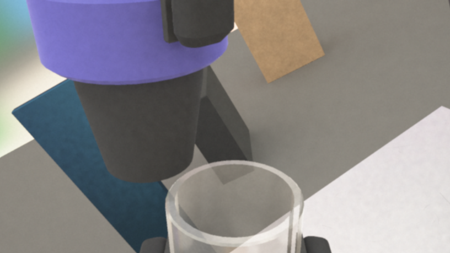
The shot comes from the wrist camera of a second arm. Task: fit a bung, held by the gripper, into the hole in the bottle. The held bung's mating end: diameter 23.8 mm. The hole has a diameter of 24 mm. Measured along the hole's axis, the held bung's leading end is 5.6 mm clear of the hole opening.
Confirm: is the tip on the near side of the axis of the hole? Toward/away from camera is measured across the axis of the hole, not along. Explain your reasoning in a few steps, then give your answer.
Tip at [150, 157], hole at [234, 196]
Gap along the axis ≈ 5.6 mm
Pushed straight in, it lands at [152, 179]
Its miss has a component of 23.3 px to the far side
Scale that way ≈ 2.84 px/mm
Offset = 23.3 / 2.84 = 8.2 mm
Answer: no
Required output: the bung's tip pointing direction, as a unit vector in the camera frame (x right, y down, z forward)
[0.02, 0.87, 0.50]
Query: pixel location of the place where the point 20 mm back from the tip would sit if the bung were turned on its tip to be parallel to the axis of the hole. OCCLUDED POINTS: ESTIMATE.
[139, 67]
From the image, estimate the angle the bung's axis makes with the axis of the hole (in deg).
0
